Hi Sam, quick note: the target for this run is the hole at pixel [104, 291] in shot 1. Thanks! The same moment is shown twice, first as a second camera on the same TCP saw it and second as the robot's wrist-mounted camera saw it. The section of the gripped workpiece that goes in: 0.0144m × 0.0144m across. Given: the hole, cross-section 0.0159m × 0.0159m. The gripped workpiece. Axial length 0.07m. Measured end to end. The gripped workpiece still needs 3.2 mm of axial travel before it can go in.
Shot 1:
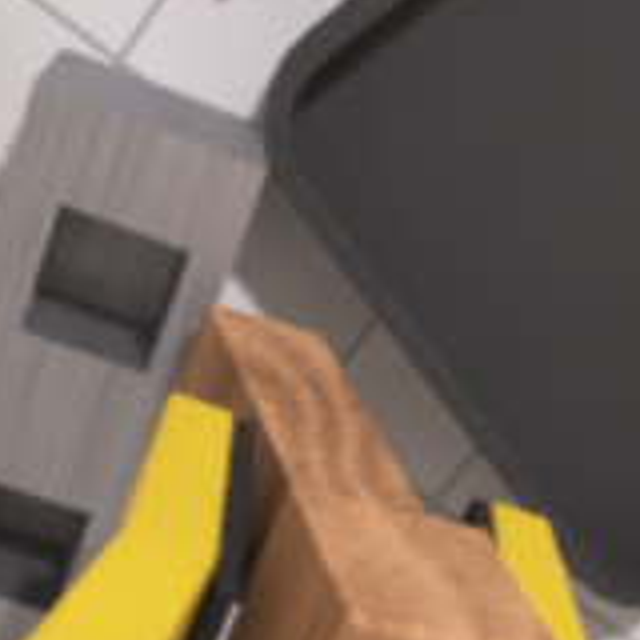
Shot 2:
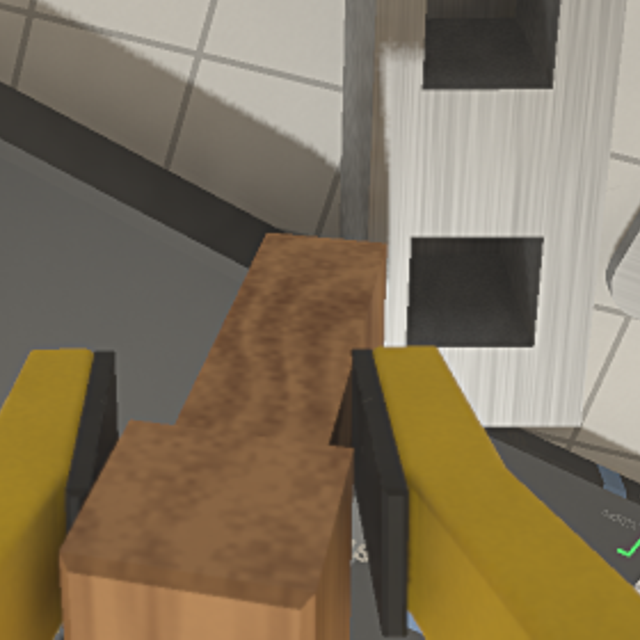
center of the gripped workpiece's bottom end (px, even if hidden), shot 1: [242, 369]
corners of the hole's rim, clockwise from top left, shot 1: [59, 203], [190, 252], [146, 374], [18, 329]
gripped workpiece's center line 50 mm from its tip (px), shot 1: [350, 601]
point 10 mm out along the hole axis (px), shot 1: [98, 312]
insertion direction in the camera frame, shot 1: [-0.08, -0.40, 0.91]
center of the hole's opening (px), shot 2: [473, 292]
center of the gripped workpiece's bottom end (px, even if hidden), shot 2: [326, 289]
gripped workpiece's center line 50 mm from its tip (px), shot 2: [239, 533]
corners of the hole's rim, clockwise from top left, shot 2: [410, 236], [544, 236], [534, 347], [405, 347]
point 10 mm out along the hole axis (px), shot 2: [487, 338]
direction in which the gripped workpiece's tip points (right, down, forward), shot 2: [0.29, -0.32, 0.90]
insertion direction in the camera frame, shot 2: [0.06, -0.41, 0.91]
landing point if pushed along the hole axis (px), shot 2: [324, 276]
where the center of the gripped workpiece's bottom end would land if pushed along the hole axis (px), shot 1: [242, 362]
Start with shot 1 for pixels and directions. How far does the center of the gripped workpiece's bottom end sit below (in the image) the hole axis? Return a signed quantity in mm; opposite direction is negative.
9.1
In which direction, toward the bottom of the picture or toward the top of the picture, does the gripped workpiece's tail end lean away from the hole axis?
down
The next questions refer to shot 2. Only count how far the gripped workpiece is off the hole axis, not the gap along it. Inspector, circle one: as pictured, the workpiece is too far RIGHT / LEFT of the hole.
Left
